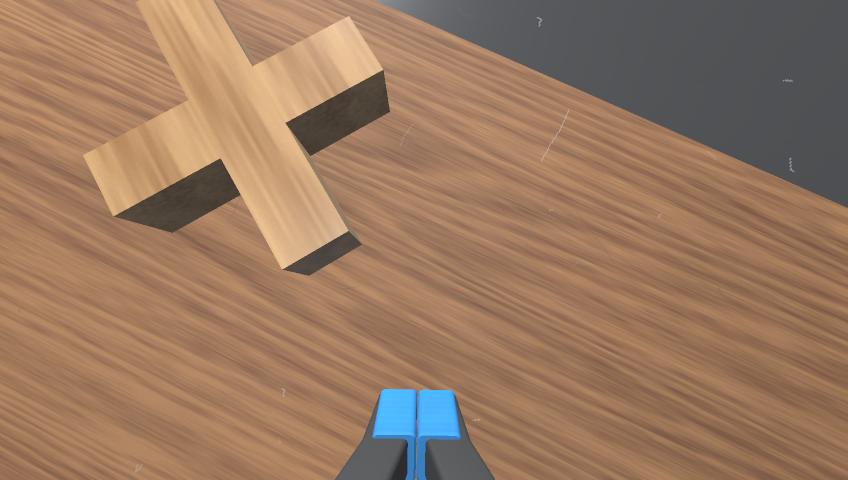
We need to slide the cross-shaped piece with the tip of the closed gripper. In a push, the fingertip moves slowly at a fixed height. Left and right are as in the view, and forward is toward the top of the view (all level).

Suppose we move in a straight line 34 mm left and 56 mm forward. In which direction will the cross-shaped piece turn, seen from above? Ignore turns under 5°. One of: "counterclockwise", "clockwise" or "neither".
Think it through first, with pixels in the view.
The push goes from [417, 409] to [311, 227].
In the view, it goes mostly up.
The center of mass is at [255, 130]. Projected to the push's height, it's at [260, 135].
The push's line passes through the center of mass.
Pushing up, through the center of mass, slides it with almost no turn.
Answer: neither

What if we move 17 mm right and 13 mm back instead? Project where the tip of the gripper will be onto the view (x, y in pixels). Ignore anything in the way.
[475, 454]

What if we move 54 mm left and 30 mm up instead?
[171, 449]

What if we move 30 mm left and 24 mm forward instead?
[320, 328]

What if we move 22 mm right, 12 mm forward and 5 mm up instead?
[492, 370]

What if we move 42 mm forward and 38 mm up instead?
[416, 258]
